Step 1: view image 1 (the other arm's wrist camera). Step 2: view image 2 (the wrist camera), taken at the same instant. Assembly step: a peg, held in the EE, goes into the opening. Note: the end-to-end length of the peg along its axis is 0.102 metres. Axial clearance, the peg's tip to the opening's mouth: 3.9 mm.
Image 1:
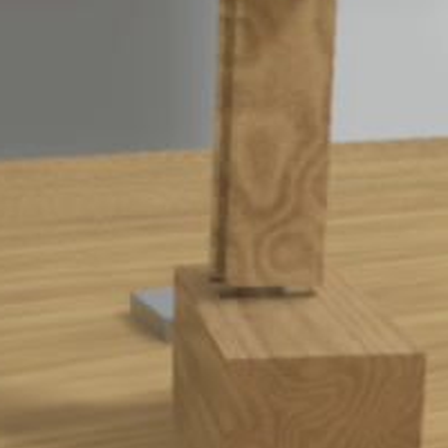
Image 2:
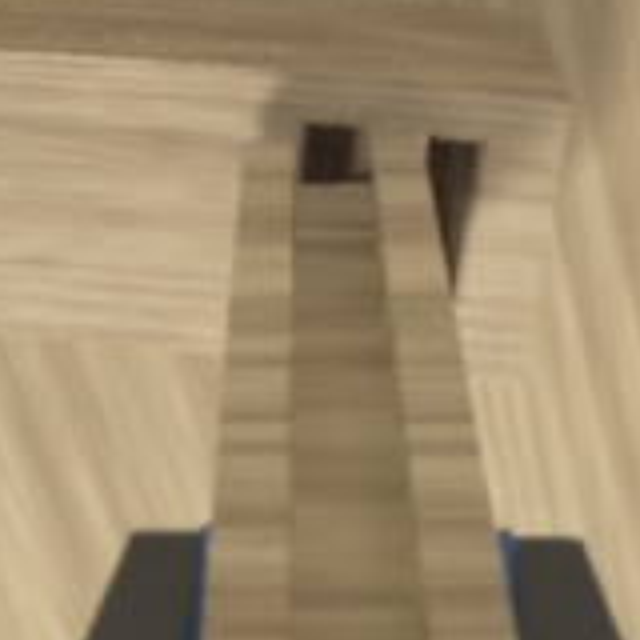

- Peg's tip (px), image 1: (264, 276)
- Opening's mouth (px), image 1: (259, 284)
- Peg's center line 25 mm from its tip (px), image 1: (268, 180)
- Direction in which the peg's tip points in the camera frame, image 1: [-0.04, 0.99, 0.16]
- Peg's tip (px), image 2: (332, 219)
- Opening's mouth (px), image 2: (382, 213)
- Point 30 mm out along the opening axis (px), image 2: (384, 316)
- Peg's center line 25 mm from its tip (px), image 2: (336, 310)
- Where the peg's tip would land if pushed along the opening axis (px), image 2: (333, 207)
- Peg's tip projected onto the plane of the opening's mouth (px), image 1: (263, 291)

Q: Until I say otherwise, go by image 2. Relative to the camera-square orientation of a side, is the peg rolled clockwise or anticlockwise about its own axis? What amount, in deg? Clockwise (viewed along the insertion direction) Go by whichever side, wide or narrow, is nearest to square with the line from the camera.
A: 3° clockwise

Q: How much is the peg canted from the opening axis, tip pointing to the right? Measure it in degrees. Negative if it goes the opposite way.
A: -3

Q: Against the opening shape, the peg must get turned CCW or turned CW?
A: CW

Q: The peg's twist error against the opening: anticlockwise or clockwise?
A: The twist error is anticlockwise.

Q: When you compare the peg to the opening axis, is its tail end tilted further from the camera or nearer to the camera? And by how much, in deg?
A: 2° further

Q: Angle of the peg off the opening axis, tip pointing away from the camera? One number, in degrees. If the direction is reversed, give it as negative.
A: -2
